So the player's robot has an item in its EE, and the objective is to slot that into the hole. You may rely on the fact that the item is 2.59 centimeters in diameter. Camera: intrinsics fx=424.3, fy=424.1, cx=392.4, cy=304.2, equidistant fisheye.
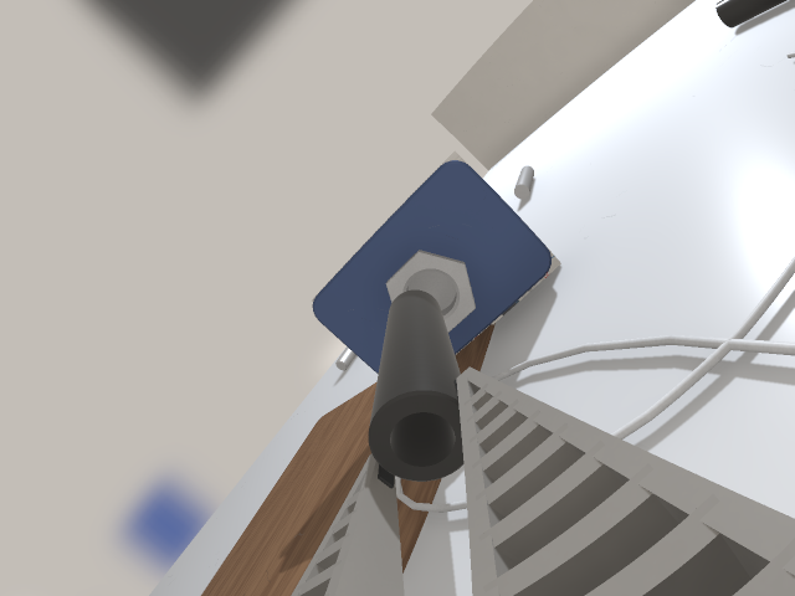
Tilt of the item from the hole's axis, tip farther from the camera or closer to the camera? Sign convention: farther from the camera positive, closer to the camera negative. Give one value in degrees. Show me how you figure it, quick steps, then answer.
If it were straight, the item would be seen about 22° from end-on
It's seen about 15° from end-on
Its tail end leans 22 - 15 = 7° closer to the camera, so its tip points farther from the camera
=> 7
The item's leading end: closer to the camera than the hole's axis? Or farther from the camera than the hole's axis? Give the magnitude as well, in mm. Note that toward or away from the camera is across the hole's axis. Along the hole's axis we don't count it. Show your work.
Tip at [415, 315], hole at [431, 296]
Gap along the axis ≈ 16.0 mm
Pushed straight in, it lands at [417, 304]
Its miss has a component of 10.8 px farther from the camera
Scale that way ≈ 1.81 px/mm
Offset = 10.8 / 1.81 = 6.0 mm
=> Farther, 6.0 mm
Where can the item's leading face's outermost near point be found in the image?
[419, 290]
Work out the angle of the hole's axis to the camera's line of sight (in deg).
19°
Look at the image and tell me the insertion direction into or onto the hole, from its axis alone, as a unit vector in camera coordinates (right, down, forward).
[0.13, -0.34, 0.93]
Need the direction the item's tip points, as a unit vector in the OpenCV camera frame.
[0.03, -0.23, 0.97]
